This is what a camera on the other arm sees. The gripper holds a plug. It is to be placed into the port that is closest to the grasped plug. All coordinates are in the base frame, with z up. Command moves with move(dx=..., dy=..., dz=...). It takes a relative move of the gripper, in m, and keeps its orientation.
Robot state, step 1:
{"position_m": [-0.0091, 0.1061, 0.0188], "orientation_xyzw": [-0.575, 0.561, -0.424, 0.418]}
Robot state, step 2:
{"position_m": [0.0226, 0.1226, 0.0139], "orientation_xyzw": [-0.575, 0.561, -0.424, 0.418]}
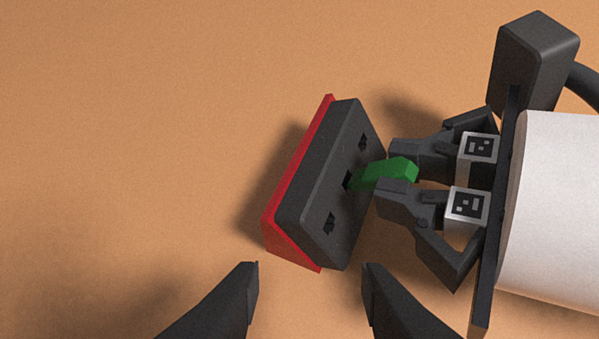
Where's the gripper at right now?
[0.0226, 0.1226, 0.0139]

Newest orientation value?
[-0.575, 0.561, -0.424, 0.418]

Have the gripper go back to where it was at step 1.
move(dx=-0.0317, dy=-0.0165, dz=0.0049)
